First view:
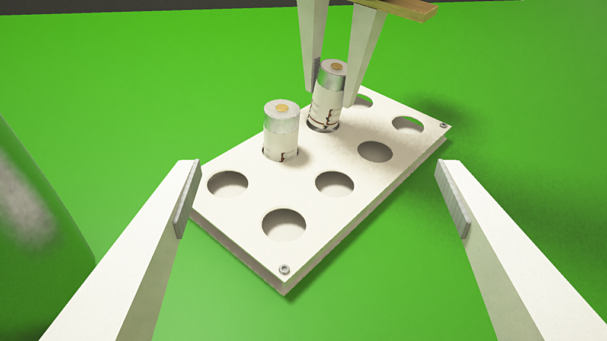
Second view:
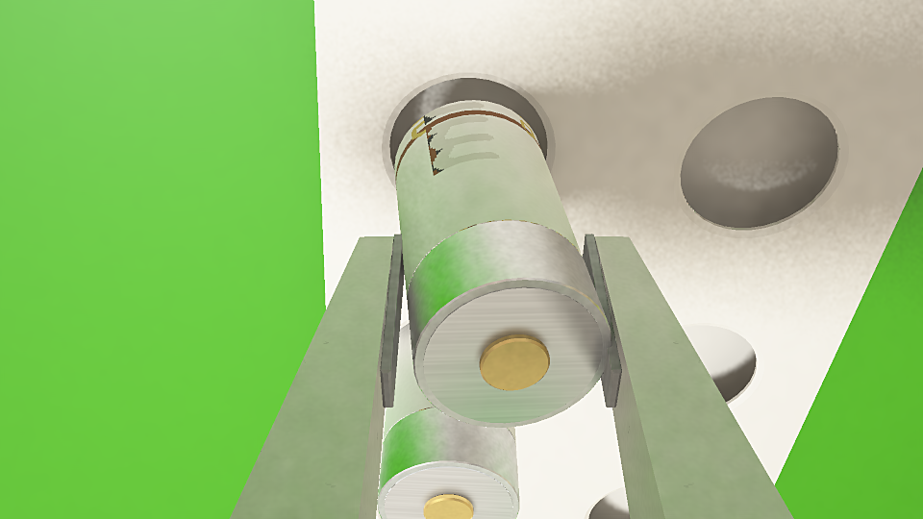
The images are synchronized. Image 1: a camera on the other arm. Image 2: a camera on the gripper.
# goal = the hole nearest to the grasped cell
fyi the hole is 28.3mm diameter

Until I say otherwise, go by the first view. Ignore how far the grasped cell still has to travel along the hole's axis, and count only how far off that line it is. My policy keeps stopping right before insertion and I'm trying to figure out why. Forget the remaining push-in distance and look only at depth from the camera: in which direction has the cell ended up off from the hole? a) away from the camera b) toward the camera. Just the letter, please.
b
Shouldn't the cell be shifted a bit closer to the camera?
No
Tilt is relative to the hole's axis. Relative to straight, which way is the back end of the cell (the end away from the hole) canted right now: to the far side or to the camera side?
Camera side
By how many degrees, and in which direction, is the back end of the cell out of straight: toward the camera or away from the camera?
2°, toward the camera
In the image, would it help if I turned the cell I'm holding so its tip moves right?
Yes
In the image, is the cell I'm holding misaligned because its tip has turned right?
No
